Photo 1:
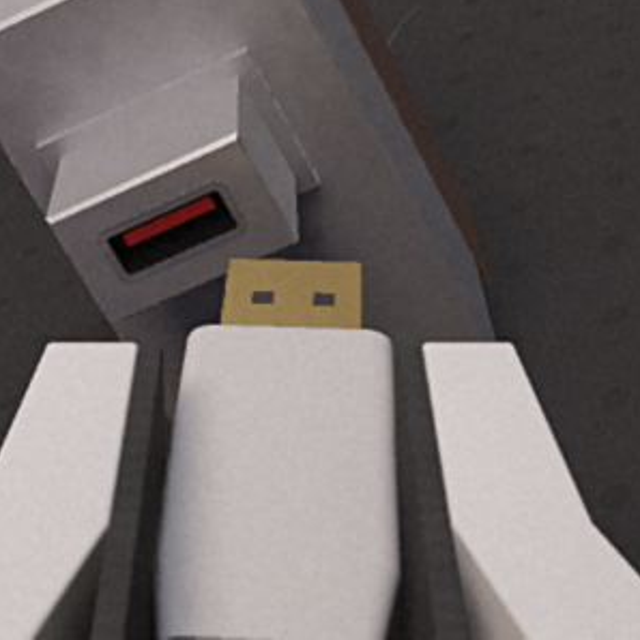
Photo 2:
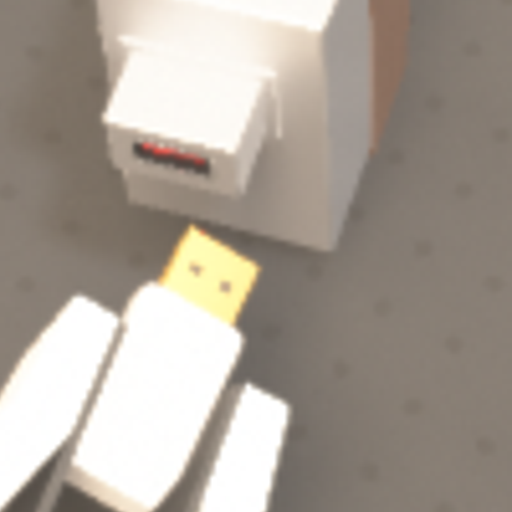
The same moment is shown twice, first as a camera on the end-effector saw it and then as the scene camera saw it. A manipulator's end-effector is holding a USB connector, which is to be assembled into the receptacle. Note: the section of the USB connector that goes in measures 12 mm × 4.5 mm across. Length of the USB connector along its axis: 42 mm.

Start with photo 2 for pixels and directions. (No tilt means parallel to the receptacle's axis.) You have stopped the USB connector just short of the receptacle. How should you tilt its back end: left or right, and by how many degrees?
Right, 4.3°
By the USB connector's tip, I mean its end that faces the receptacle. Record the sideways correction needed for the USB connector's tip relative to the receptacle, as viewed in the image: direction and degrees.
Left, 4.3°
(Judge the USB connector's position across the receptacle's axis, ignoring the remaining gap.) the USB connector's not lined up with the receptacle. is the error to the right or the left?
to the right
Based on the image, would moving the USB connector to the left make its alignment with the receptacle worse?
No
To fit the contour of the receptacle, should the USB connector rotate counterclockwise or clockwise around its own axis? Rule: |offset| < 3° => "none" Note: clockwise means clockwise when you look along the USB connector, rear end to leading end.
Counterclockwise
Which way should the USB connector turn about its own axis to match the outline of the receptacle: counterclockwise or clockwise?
Counterclockwise
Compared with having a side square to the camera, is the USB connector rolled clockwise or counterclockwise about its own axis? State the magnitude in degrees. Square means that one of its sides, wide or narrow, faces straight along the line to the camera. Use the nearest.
Unclear from this view: somewhere between 34.0° clockwise and 3.0° clockwise. I'd look again from closer, or from another side.
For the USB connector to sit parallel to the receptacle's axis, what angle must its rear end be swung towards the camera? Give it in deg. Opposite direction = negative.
1.3
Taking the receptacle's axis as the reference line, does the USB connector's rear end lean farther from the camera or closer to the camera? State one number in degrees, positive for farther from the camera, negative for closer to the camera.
1.3
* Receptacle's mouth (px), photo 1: (172, 233)
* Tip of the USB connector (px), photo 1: (296, 280)
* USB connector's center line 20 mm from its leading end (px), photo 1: (285, 437)
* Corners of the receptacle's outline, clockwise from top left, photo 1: (105, 238), (217, 188), (239, 227), (128, 277)
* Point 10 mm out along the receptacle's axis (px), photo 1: (166, 292)
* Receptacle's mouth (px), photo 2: (172, 159)
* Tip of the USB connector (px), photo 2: (220, 252)
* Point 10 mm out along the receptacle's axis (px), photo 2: (150, 212)
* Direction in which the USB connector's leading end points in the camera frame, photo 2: [0.37, -0.76, 0.54]
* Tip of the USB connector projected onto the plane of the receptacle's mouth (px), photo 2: (245, 188)
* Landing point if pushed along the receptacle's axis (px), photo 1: (292, 211)
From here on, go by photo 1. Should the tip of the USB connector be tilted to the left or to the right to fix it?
The tip should be tilted to the left.
